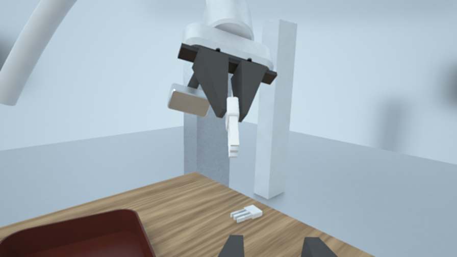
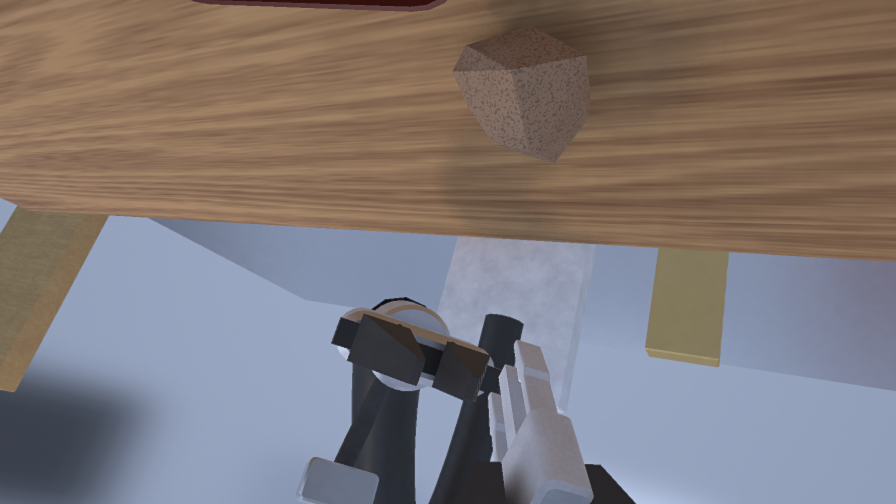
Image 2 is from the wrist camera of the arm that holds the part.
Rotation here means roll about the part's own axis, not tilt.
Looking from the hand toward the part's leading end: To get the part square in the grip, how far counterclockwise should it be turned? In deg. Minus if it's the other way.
18.8
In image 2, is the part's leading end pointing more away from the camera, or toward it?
Away
